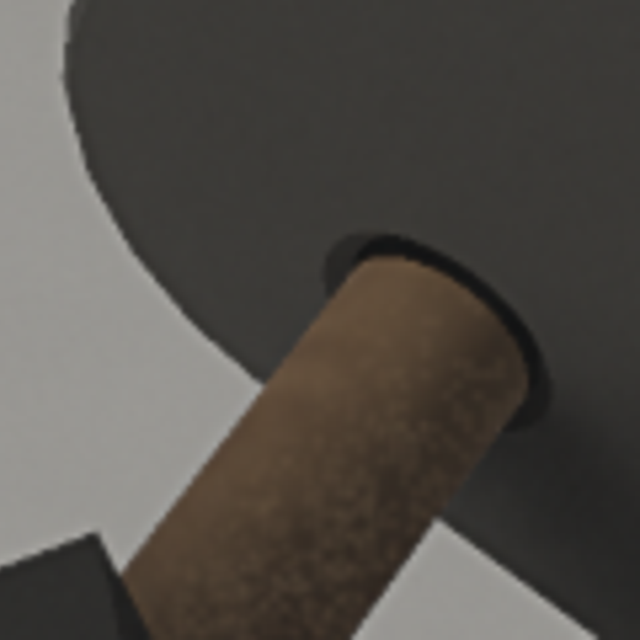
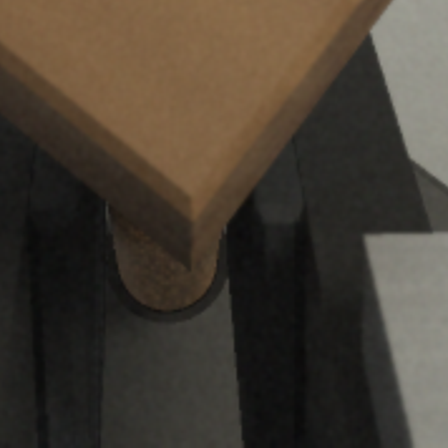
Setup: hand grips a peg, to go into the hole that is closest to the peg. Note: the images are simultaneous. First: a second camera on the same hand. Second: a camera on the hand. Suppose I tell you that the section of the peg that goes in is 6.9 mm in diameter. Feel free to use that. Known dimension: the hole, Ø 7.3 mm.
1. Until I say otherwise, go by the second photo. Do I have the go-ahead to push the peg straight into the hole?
Yes. It's lined up and straight, so slide it straight in.

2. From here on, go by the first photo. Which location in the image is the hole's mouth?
(435, 332)

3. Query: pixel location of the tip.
(436, 336)

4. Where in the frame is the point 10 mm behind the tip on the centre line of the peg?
(283, 541)

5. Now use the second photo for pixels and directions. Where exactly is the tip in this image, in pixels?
(167, 257)

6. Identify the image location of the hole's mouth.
(167, 256)

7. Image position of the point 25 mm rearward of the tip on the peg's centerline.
(165, 175)

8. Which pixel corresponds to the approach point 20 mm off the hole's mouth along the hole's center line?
(165, 191)

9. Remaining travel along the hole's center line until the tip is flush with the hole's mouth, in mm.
0.2 mm

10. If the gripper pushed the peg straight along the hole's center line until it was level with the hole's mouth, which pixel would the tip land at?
(167, 258)

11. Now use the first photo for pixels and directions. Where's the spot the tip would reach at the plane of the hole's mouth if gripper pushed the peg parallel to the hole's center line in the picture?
(438, 333)
